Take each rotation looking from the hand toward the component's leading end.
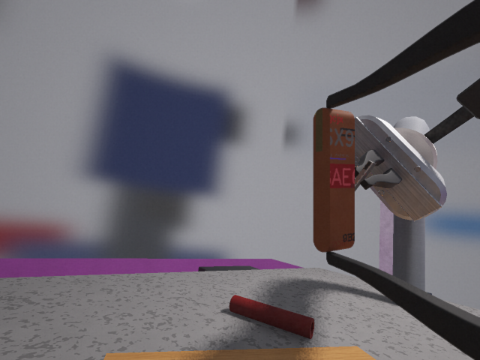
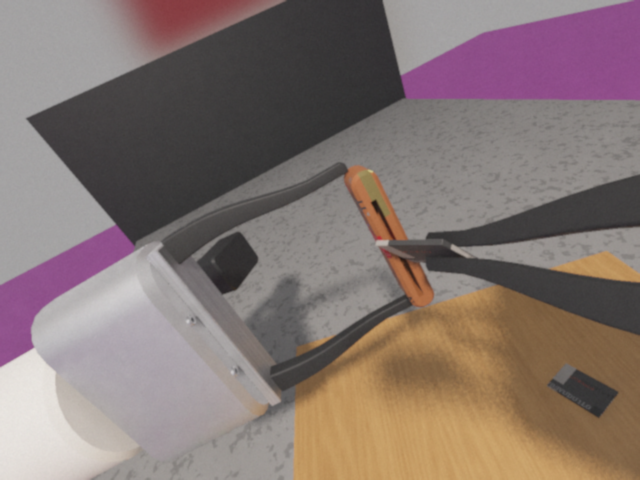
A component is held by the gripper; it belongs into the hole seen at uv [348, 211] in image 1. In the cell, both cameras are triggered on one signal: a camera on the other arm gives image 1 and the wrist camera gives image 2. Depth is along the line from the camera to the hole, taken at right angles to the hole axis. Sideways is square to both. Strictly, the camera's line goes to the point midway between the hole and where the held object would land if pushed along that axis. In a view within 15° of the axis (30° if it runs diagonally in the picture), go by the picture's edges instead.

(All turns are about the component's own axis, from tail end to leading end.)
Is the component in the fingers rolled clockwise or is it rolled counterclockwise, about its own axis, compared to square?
clockwise
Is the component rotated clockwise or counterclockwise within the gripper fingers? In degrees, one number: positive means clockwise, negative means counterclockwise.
17
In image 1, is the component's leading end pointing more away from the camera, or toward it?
toward
